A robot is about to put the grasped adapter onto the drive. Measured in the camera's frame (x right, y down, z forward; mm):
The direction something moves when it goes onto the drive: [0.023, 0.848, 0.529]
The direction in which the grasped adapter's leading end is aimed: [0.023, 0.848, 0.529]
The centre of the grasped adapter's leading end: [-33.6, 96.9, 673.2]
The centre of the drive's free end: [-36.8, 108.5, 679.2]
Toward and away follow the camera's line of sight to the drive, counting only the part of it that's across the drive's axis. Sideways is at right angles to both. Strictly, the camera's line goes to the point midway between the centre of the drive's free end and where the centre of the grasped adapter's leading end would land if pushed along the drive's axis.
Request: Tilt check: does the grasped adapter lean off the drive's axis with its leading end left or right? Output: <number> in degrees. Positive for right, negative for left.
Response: 0
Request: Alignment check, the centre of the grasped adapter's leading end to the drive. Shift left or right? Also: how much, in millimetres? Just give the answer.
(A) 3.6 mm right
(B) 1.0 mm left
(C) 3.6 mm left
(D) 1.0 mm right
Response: C
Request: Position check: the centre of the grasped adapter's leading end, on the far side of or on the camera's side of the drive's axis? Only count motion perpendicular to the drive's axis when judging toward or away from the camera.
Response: far side
